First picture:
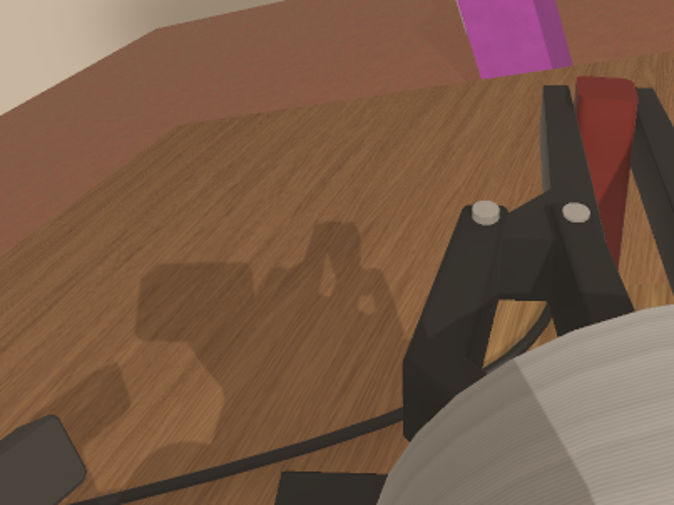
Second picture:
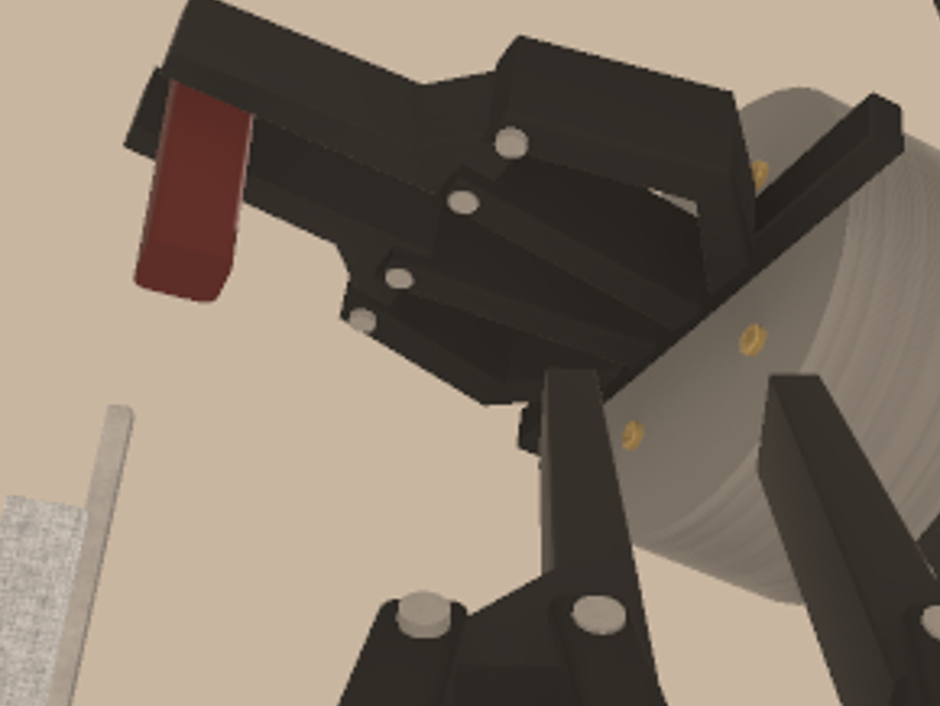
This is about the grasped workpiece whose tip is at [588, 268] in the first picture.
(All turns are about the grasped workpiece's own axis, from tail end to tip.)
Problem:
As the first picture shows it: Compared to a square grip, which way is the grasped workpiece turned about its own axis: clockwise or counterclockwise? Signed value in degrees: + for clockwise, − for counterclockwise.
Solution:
+5

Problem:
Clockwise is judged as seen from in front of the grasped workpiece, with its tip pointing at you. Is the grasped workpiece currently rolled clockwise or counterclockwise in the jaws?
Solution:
counterclockwise

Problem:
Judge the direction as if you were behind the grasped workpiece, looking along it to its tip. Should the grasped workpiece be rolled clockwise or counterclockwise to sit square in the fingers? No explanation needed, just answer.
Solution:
counterclockwise
